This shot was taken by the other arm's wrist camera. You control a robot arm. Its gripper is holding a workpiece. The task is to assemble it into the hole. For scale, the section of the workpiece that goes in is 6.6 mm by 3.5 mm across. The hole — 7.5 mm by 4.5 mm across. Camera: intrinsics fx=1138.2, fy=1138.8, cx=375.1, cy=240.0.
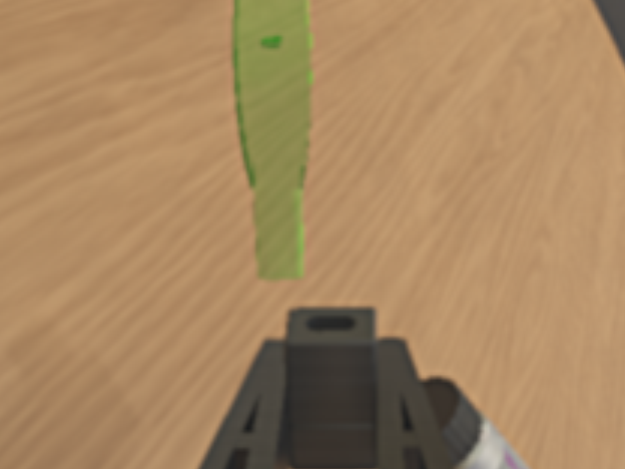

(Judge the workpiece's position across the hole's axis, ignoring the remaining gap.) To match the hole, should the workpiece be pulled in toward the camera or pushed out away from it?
Pushed out
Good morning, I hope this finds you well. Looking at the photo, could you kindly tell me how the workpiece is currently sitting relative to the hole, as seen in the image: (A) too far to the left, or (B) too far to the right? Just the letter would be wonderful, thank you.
A
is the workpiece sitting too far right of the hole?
no
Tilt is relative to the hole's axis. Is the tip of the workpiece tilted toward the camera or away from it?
toward
